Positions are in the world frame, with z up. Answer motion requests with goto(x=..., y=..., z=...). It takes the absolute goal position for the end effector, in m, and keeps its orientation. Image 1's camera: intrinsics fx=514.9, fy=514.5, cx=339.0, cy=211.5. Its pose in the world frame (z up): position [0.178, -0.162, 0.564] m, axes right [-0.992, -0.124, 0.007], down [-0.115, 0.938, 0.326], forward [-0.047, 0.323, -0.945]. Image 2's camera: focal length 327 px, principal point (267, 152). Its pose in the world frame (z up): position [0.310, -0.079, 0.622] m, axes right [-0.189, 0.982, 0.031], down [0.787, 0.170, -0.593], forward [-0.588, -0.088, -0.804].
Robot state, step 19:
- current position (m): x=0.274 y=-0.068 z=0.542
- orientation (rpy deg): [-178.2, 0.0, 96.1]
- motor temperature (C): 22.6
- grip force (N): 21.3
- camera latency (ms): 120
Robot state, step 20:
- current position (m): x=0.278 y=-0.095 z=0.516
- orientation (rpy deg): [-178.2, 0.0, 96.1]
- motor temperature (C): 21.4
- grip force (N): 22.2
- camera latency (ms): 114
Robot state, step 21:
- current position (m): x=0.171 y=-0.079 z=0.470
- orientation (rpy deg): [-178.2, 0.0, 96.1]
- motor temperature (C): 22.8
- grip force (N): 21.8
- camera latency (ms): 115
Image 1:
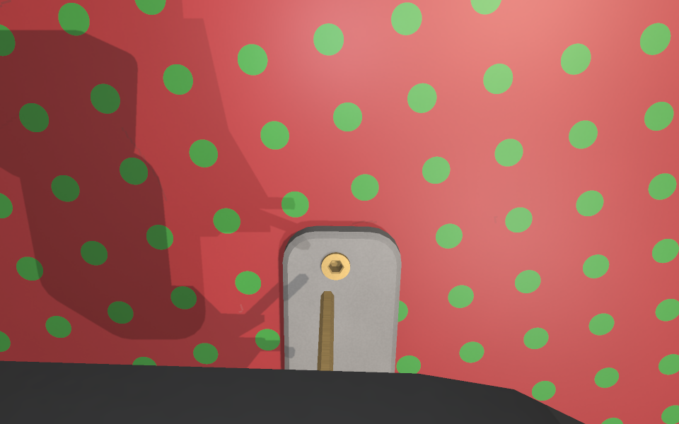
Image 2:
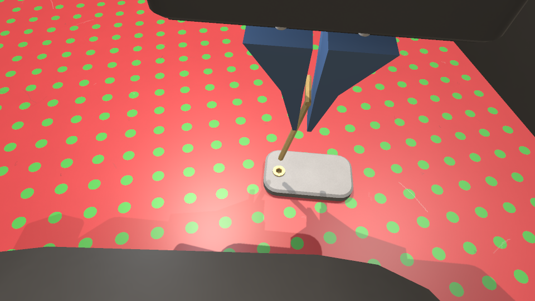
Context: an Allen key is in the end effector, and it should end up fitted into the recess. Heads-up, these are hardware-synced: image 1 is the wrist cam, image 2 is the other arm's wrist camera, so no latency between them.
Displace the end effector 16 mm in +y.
goto(x=0.171, y=-0.063, z=0.470)
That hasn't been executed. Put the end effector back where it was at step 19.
goto(x=0.274, y=-0.068, z=0.542)
